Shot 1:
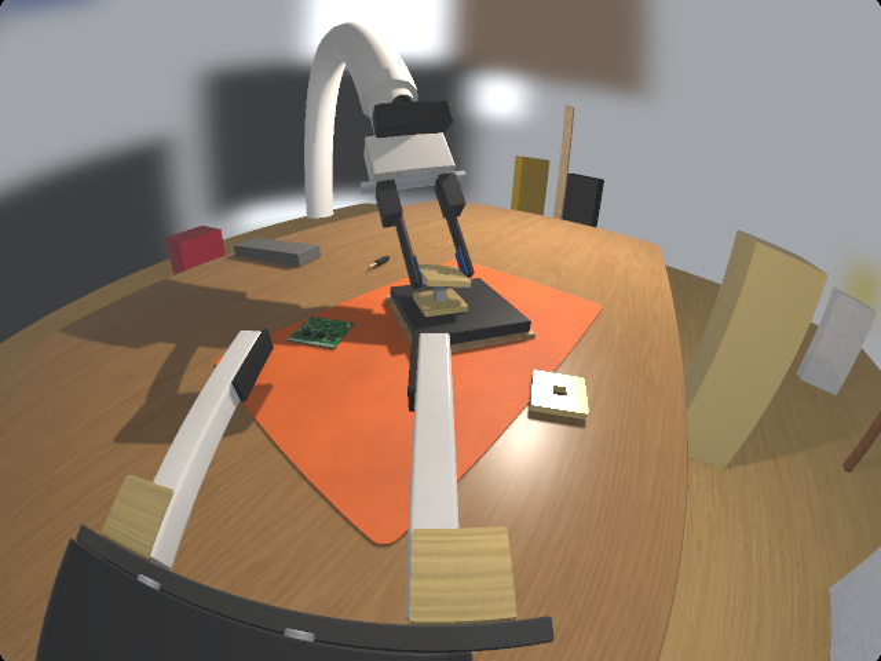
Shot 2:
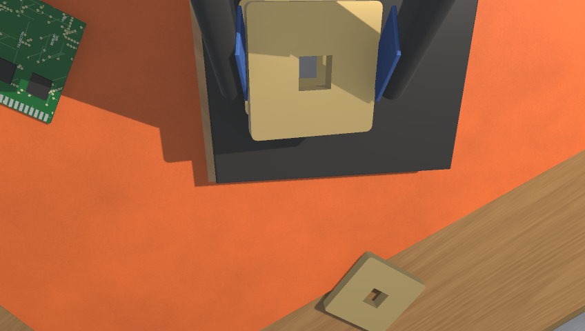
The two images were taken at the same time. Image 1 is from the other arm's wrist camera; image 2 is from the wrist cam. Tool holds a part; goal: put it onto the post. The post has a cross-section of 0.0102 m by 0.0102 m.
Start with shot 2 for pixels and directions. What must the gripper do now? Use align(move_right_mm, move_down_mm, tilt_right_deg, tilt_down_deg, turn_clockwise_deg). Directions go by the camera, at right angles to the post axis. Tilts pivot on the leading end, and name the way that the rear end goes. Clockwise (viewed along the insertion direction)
align(-1.0, 0.0, -8, 0, -1)
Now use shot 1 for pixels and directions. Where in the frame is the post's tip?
[440, 288]
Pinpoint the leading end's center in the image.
[441, 278]
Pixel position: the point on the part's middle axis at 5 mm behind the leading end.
[442, 273]
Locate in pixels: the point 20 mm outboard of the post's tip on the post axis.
[441, 269]
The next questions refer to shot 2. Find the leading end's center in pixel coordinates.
[310, 69]
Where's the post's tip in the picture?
[302, 64]
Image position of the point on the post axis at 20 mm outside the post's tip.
[311, 75]
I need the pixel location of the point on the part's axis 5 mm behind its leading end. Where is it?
[314, 72]
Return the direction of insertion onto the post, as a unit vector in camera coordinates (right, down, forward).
[-0.11, -0.41, 0.91]
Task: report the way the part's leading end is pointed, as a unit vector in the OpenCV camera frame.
[-0.24, -0.40, 0.88]
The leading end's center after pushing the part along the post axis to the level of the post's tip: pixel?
[305, 63]
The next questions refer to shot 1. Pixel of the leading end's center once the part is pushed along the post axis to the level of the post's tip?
[441, 288]
